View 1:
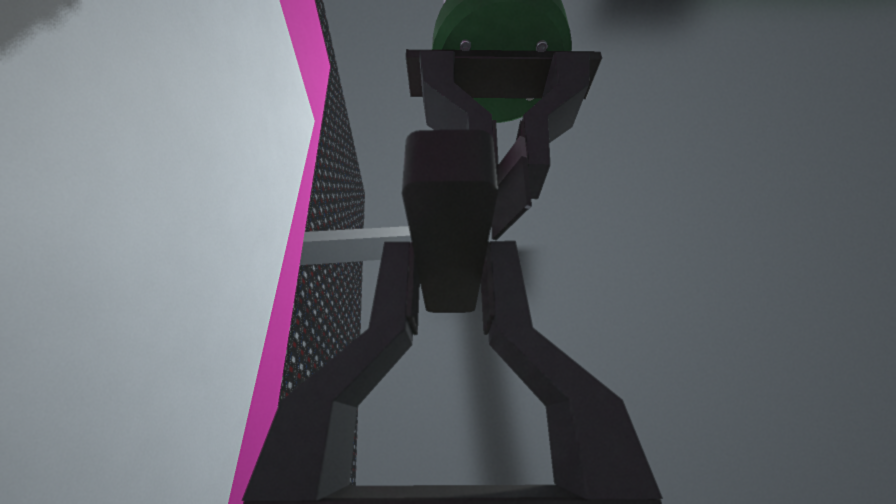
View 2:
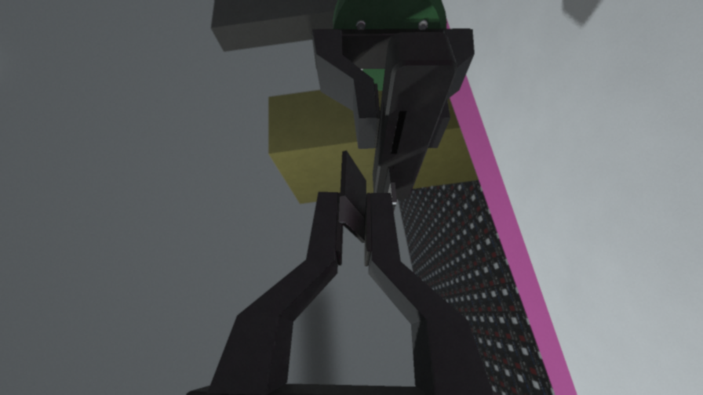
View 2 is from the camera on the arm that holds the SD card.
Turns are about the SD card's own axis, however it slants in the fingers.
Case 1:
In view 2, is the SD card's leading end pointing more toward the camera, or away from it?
Away
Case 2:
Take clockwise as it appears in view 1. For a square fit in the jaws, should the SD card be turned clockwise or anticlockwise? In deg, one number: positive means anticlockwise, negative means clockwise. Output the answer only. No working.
22
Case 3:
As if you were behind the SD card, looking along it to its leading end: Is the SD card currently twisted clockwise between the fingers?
No
